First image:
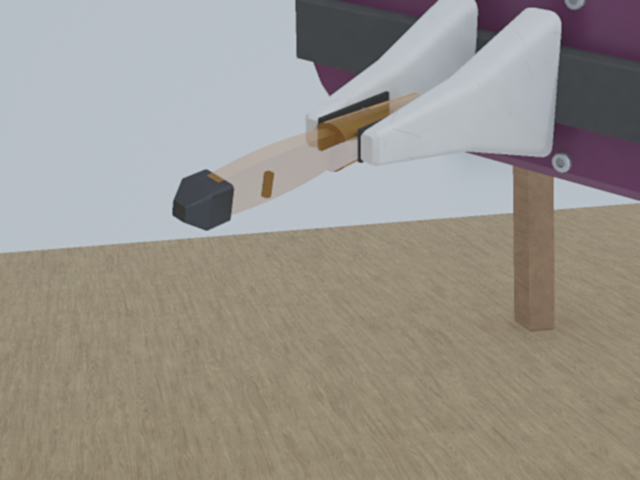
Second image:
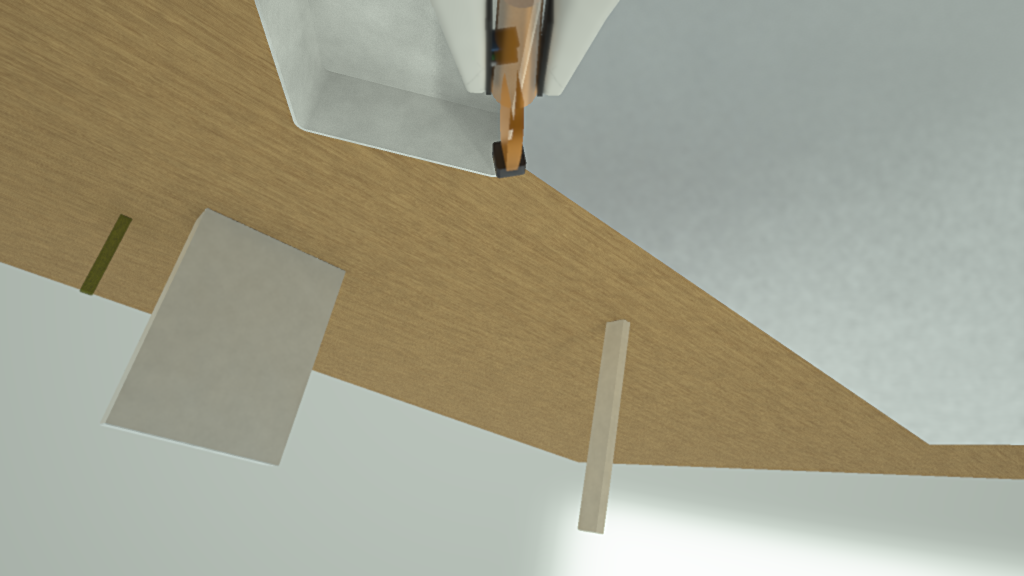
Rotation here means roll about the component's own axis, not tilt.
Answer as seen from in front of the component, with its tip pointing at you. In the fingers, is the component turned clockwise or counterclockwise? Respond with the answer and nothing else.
Clockwise
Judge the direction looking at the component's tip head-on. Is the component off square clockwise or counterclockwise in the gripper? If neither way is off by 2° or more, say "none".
Clockwise
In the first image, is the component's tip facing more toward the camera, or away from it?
Toward
